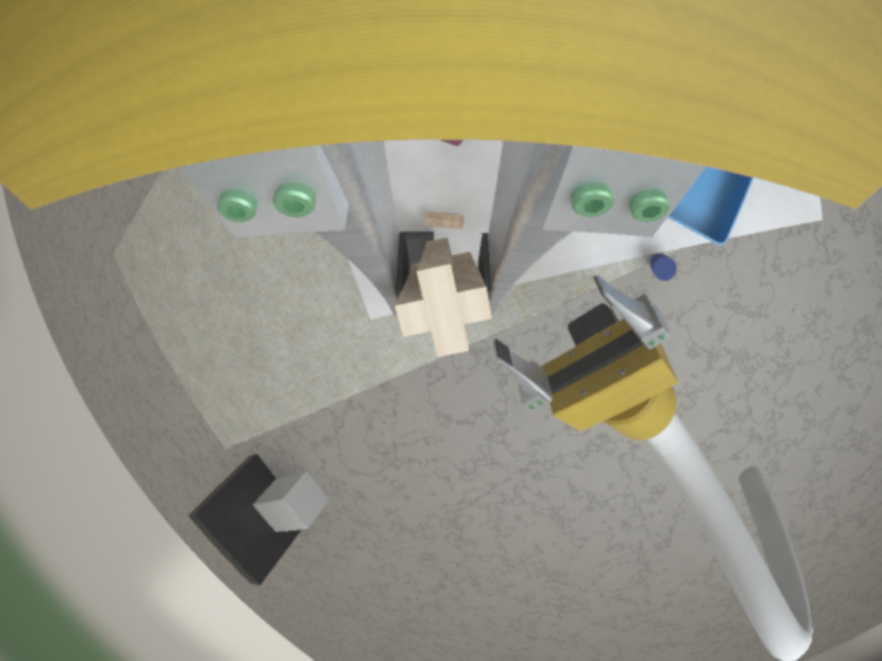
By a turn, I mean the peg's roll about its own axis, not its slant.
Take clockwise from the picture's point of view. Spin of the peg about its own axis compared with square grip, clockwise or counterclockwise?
Counterclockwise
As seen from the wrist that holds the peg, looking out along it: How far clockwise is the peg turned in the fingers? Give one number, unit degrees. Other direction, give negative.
-12
